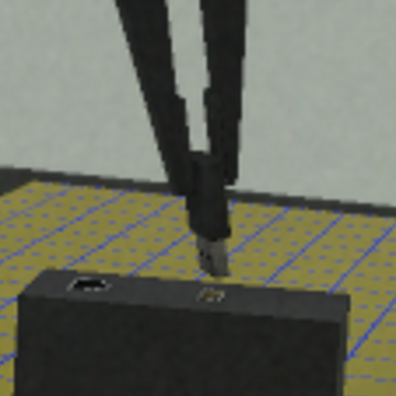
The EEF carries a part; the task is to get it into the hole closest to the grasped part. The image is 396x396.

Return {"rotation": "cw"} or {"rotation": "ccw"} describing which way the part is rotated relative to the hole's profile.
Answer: {"rotation": "ccw"}
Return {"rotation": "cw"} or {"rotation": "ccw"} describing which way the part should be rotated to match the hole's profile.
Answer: {"rotation": "cw"}
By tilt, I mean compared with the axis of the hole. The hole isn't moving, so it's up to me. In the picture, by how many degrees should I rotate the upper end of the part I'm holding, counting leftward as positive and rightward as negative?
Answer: -9°
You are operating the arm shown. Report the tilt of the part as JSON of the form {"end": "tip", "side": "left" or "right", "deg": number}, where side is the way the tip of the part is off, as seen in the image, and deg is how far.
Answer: {"end": "tip", "side": "right", "deg": 9}
